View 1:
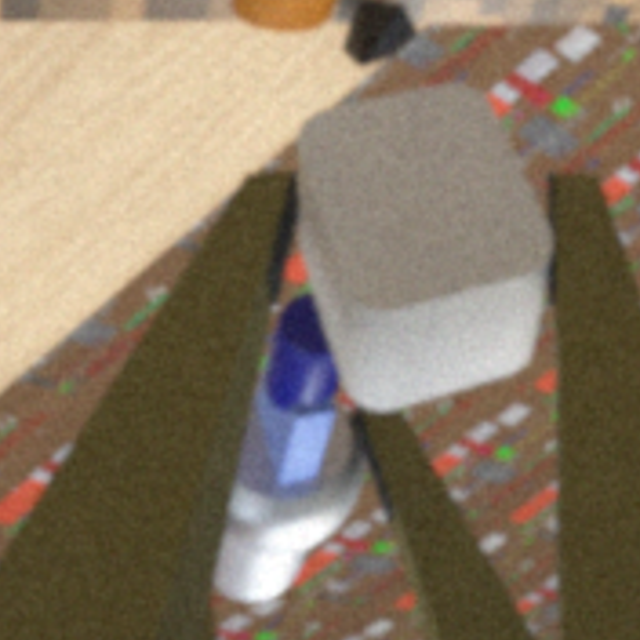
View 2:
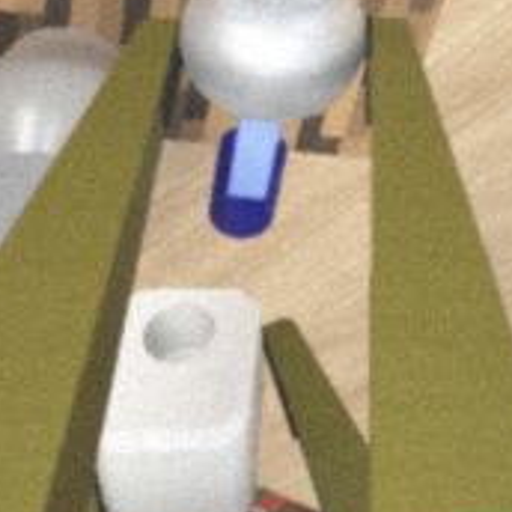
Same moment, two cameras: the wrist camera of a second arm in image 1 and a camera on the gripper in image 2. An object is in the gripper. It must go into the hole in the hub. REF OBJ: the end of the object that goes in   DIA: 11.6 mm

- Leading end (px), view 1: (317, 322)
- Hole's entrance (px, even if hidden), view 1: (409, 271)
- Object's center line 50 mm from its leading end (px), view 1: (269, 493)
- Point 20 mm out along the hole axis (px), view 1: (404, 349)
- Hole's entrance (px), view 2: (178, 332)
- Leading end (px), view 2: (241, 214)
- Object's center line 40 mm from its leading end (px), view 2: (274, 37)
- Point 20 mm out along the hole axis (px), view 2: (169, 254)
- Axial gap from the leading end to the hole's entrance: 20 mm
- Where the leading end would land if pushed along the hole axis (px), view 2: (246, 291)
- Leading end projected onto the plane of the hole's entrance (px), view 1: (315, 243)

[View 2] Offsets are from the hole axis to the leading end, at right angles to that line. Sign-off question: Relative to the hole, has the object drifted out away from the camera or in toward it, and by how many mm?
Out away from the camera, 6 mm

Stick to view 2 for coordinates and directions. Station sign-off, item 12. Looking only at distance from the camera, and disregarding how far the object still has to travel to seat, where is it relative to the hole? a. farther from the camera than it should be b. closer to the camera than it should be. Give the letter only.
a

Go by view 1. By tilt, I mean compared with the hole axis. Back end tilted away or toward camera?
toward

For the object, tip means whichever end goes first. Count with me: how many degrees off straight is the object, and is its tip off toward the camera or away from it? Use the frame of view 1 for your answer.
3 degrees, away from the camera.
